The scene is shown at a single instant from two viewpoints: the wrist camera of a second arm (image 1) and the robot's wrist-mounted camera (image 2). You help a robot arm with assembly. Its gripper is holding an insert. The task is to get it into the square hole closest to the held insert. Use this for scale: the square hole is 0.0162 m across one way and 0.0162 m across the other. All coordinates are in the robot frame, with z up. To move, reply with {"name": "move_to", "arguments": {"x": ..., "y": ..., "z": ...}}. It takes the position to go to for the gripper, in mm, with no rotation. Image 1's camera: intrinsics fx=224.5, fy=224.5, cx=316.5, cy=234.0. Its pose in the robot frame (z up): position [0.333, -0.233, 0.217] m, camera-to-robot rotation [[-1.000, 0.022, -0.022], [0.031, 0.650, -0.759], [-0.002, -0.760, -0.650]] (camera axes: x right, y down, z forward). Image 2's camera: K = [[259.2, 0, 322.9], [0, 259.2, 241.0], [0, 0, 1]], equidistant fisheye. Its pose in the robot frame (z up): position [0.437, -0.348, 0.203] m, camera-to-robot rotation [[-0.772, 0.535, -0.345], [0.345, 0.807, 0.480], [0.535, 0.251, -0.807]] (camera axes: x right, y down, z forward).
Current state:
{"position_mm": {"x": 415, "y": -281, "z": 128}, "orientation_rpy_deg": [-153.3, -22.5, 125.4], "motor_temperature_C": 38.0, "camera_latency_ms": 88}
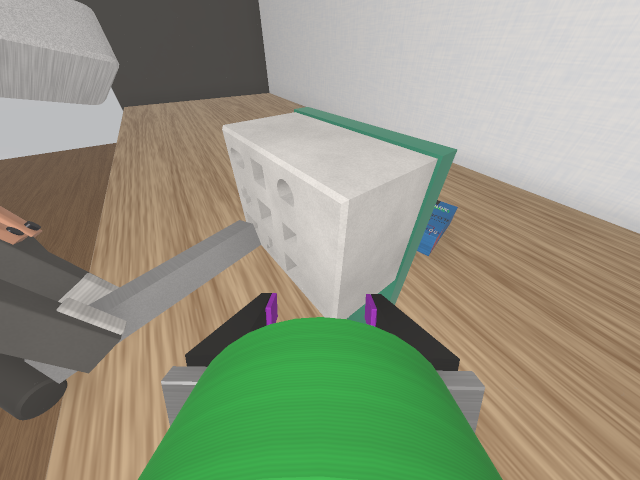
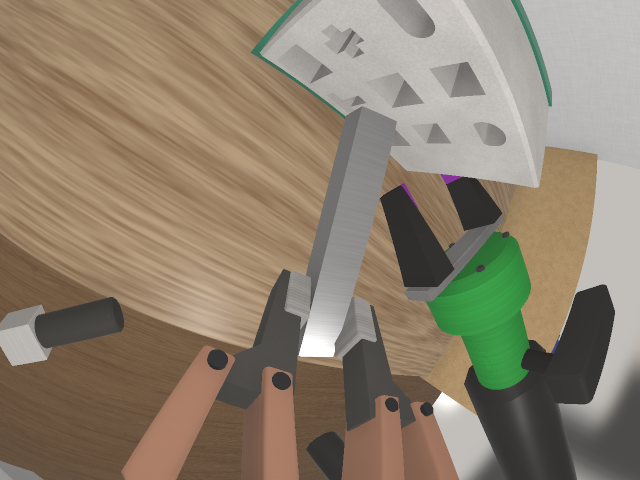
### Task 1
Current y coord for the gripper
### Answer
-281
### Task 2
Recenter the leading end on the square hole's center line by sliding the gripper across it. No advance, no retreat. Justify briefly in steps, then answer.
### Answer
Now at {"x": 415, "y": -281, "z": 128}
Move by {"x": 0, "y": 0, "z": 7}
x: 415 + 0 = 415
y: -281 + 0 = -281
z: 128 + 7 = 135
Final answer: {"name": "move_to", "arguments": {"x": 415, "y": -281, "z": 135}}
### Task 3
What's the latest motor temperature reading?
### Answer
38.0 C
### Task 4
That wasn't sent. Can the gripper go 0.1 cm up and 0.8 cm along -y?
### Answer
{"name": "move_to", "arguments": {"x": 415, "y": -289, "z": 129}}
